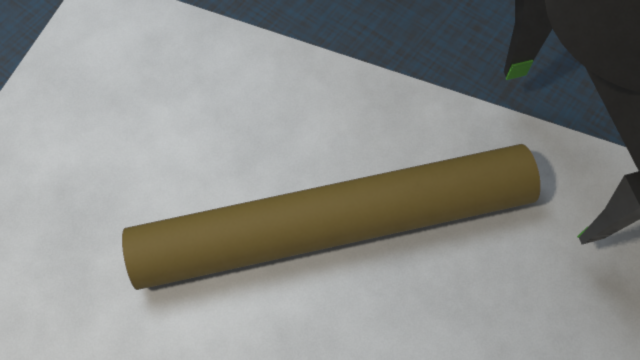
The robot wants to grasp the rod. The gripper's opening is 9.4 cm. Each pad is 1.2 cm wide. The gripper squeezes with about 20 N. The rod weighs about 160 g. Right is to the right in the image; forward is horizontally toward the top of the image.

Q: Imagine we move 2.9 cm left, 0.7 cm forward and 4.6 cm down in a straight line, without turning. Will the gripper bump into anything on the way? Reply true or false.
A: true
